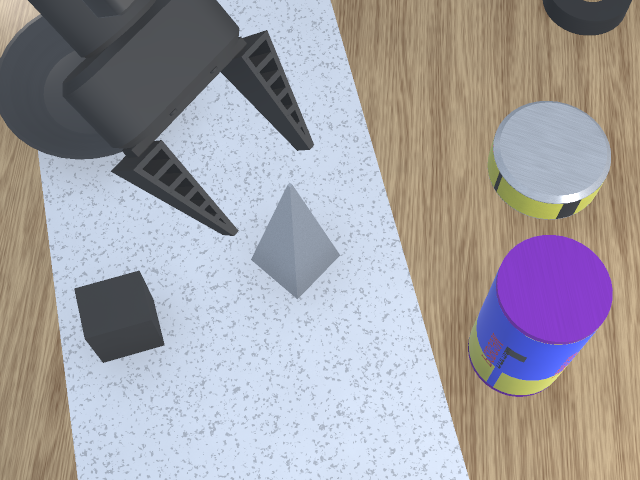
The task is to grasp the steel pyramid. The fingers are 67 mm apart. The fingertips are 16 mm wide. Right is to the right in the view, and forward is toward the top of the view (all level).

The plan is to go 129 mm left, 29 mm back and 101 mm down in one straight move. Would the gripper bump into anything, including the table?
Yes
